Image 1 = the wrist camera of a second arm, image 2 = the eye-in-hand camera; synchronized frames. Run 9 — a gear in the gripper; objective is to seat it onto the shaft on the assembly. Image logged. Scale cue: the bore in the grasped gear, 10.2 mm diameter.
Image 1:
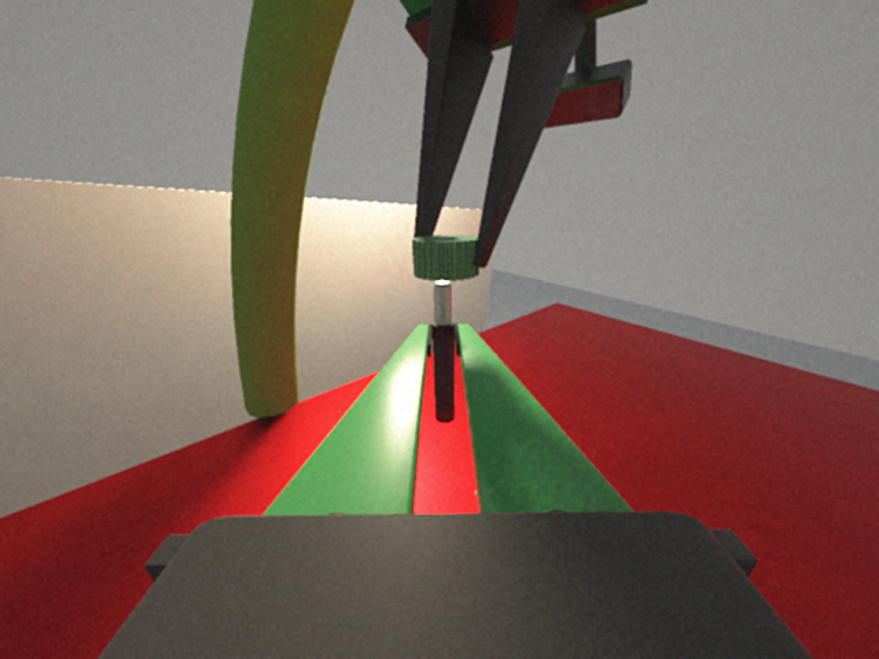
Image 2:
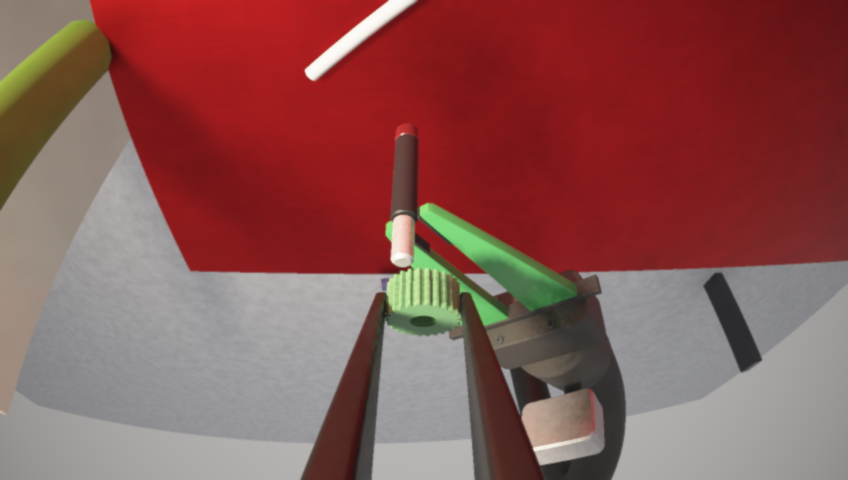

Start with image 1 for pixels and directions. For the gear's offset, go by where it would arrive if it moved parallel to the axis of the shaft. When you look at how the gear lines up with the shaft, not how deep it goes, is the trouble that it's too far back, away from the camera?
No
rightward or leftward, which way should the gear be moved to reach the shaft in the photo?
leftward
